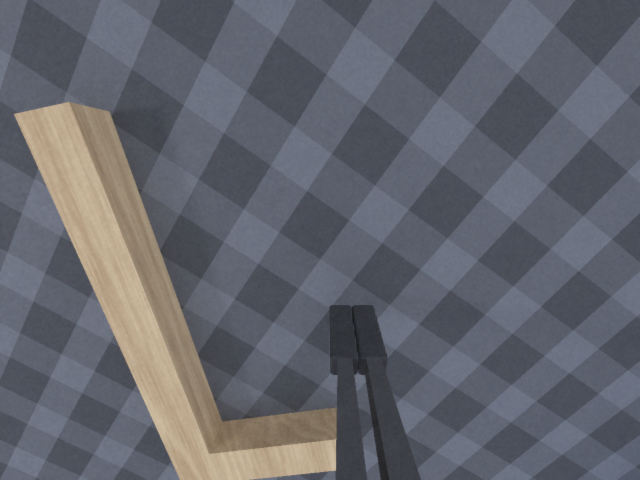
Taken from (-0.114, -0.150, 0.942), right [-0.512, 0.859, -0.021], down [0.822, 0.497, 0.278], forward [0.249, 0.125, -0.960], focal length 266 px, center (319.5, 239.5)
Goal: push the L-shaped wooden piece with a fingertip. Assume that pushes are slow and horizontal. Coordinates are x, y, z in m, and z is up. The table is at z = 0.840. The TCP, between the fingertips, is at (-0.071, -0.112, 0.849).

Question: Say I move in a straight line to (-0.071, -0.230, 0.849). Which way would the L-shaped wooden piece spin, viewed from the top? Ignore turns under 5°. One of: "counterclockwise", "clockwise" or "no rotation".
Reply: counterclockwise

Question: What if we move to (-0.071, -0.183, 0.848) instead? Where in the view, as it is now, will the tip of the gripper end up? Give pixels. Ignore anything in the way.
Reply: (185, 220)

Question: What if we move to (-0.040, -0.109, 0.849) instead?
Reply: (318, 370)

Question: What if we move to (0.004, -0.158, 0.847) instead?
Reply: (173, 389)

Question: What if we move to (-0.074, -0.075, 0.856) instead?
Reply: (438, 359)
